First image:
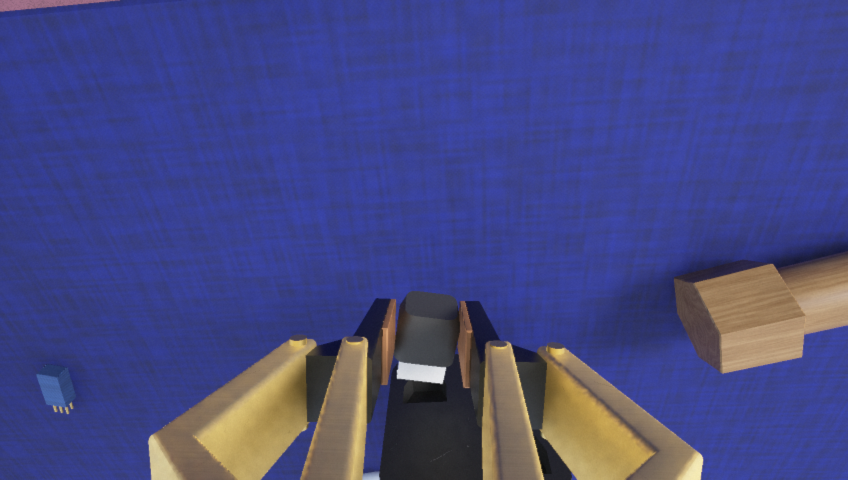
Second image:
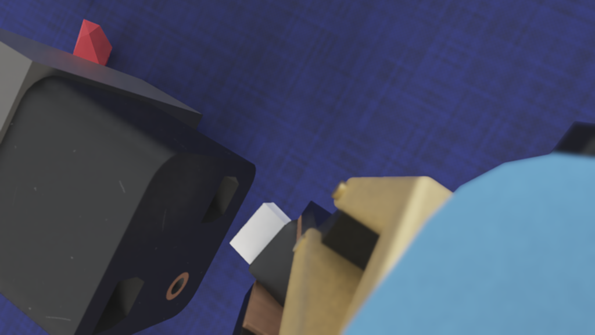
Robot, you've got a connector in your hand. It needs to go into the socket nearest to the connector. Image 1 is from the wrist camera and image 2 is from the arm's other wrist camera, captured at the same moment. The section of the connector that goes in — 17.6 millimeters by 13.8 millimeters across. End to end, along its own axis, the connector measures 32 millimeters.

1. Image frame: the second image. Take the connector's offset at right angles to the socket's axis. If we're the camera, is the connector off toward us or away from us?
toward us
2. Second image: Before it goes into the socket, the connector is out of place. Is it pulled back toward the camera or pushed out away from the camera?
Pulled back
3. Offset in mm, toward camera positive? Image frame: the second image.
2.8 mm
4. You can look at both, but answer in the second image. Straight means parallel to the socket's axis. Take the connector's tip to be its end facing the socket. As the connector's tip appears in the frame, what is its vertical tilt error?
Tip tilted up
